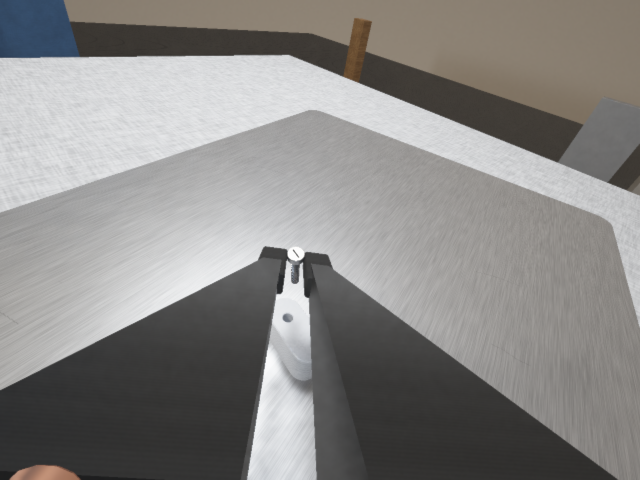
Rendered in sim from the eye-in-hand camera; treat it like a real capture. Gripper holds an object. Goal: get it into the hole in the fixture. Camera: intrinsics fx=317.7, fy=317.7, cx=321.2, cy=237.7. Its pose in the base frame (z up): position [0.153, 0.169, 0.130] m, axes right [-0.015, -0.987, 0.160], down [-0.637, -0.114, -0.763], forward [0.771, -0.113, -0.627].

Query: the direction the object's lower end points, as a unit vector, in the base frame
[0.22, -0.08, -0.97]
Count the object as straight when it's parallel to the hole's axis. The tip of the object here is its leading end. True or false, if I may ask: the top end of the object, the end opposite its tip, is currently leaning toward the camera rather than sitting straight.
True
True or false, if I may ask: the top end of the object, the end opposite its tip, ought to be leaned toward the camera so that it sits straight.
False
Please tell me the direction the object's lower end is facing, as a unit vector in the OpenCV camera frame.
[-0.08, 0.61, 0.79]
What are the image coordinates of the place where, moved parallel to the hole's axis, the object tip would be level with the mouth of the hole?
[290, 308]
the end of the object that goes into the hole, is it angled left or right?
right
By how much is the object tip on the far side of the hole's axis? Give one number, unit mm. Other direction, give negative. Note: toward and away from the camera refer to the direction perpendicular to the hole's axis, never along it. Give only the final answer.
6
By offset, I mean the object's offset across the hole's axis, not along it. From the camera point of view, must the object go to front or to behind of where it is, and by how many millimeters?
To front, 6 mm
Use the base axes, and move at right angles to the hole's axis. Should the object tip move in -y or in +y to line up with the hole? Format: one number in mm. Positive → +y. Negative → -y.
1
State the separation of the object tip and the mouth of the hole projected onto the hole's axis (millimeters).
21 mm
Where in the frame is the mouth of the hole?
[287, 317]
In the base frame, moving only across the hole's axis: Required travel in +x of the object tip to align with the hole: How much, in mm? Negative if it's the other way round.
-6
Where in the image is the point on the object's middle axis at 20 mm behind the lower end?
[295, 257]
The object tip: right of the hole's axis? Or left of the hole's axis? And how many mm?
Right, 1 mm
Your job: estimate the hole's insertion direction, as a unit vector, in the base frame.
[0.00, 0.00, -1.00]
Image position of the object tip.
[294, 280]
